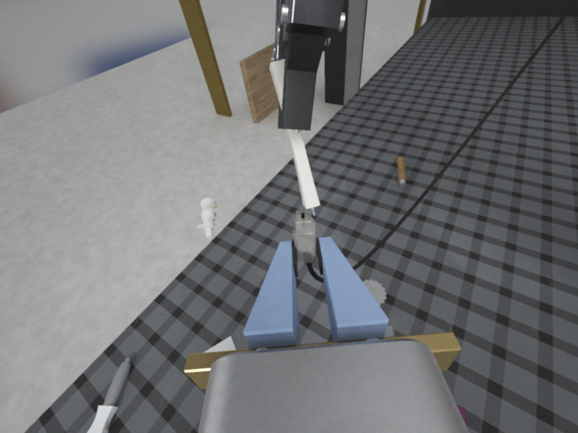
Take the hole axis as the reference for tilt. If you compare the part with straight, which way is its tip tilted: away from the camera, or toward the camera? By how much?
Toward the camera, 13 degrees
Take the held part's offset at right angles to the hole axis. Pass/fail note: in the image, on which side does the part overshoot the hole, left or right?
Right
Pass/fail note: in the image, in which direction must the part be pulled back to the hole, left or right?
Left
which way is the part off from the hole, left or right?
right
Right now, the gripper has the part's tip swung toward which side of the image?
Right
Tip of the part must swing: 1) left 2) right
1
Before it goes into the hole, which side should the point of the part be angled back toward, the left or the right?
It should be angled back toward the left.
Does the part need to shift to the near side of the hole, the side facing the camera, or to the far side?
far
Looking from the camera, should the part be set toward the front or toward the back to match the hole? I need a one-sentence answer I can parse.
It should be set toward the back.
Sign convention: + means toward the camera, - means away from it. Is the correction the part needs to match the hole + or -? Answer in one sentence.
The correction is -.
